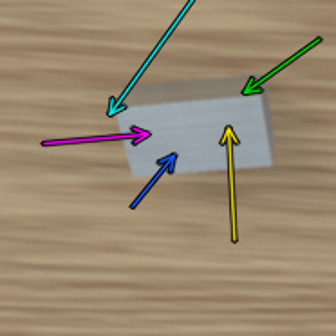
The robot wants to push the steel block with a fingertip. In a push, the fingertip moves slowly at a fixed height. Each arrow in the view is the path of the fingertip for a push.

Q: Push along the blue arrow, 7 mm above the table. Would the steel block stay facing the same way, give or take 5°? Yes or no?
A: No
